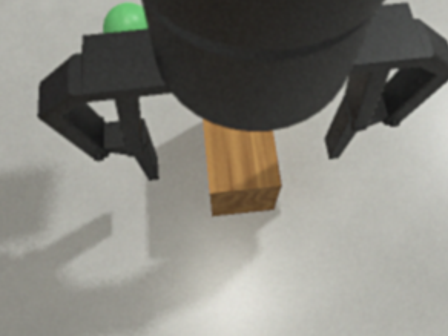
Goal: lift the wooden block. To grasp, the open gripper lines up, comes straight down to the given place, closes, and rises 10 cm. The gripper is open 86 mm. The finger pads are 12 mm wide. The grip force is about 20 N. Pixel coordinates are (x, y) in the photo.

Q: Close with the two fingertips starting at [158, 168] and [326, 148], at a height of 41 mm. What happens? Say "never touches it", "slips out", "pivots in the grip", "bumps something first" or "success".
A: success
